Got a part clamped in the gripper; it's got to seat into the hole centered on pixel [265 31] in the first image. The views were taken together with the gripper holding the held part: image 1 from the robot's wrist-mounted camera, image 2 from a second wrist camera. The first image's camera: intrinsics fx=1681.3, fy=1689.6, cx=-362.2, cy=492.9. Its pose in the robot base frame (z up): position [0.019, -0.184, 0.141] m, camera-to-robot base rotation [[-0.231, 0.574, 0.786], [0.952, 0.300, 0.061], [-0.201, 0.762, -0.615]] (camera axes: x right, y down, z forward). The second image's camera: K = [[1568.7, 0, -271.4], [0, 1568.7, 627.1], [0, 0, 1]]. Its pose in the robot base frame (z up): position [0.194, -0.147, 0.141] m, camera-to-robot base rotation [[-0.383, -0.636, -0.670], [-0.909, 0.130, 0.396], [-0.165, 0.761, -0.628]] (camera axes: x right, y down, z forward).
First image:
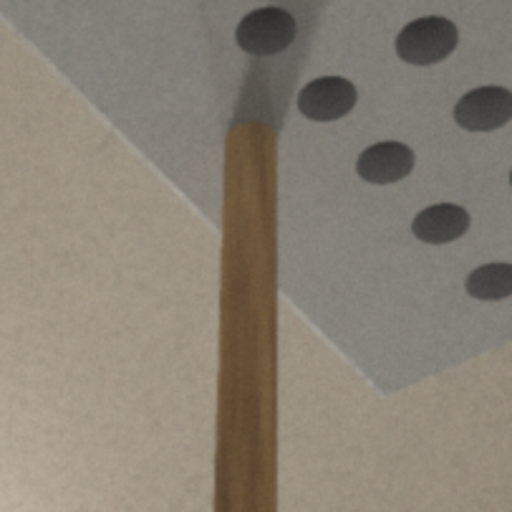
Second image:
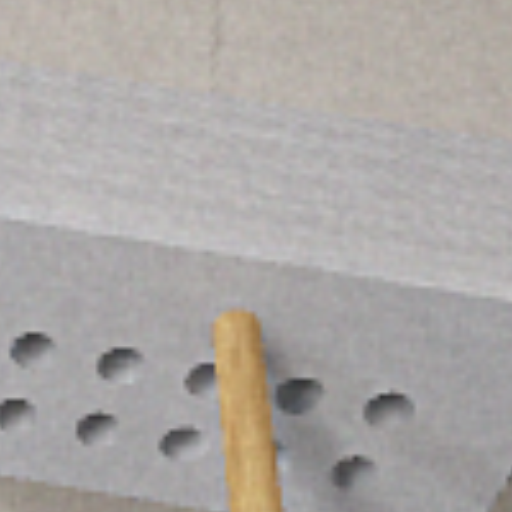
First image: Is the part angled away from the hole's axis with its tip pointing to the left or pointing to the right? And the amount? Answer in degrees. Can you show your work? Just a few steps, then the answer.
Tip at (250,142)
30 mm back along its center line: (246,408)
If it were straight, that would be at (260,411)
The difference has a component of 13.7 px to the left
At about 14.98 px/mm, that's 13.7 / 14.98 = 0.9 mm
Its tail end leans asin(0.9 / 30) = 2° that way, so its tip points to the right
=> 2° right
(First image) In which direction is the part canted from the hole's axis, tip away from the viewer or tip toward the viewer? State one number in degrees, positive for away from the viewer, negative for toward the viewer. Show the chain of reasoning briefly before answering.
Tip at (250,142)
30 mm back along its center line: (246,408)
If it were straight, that would be at (260,411)
The difference has a component of 3.0 px toward the viewer
At about 9.63 px/mm, that's 3.0 / 9.63 = 0.3 mm
Its tail end leans asin(0.3 / 30) = 1° that way, so its tip points away from the viewer
=> 1
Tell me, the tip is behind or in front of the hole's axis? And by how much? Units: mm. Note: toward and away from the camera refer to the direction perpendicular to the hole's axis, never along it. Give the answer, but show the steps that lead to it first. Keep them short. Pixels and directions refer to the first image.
The first image: tip at (250,142), hole at (265,31)
The second image: tip at (235,327), hole at (298,396)
Let g be the gap along the axis, d the offset away from the first image's camera, and s the offset to the right in the first image
s ≈ -1.4 mm
In the first image it looks 8.6 mm out along the axis: 0.58 g + 0.82 d + 0.01 s = 8.6
In the second image it looks -6.8 mm out along the axis: 0.67 g - 0.61 d + 0.43 s = -6.8
Solving: g = 0.2 mm, d = 10.4 mm
=> 10.4 mm behind
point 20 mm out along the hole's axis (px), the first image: (273,201)
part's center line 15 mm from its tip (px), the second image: (248,439)
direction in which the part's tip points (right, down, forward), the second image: [0.14, -0.75, 0.64]
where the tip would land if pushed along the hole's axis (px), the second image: (235,326)
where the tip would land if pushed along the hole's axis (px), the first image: (250,140)
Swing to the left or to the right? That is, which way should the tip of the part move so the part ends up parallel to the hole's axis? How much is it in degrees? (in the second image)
2° right
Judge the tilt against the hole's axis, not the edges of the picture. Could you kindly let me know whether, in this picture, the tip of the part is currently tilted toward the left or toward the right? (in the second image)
The tip is tilted toward the left.
